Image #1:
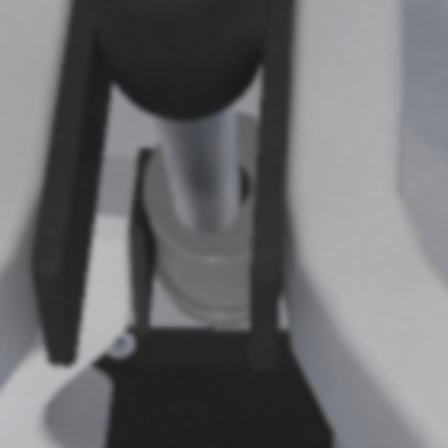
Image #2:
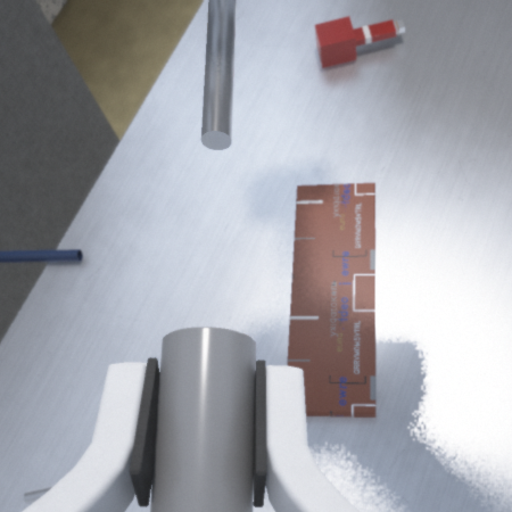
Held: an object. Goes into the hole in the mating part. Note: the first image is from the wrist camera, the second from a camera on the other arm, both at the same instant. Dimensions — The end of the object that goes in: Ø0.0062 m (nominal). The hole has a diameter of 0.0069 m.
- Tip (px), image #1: (208, 201)
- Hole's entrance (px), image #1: (221, 184)
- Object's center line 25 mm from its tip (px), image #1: (198, 136)
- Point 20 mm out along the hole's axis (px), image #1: (217, 143)
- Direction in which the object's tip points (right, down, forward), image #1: [-0.10, 0.40, 0.91]
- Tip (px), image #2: (216, 140)
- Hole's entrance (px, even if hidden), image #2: (209, 341)
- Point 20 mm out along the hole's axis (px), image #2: (213, 249)
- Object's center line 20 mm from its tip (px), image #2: (220, 60)
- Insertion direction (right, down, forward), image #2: [0.00, 0.95, -0.30]
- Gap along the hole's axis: 3.90 cm
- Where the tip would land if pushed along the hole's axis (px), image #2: (208, 324)
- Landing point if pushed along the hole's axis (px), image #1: (218, 271)
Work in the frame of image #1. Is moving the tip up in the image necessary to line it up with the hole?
Yes
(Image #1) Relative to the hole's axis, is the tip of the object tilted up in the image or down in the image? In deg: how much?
0.0°
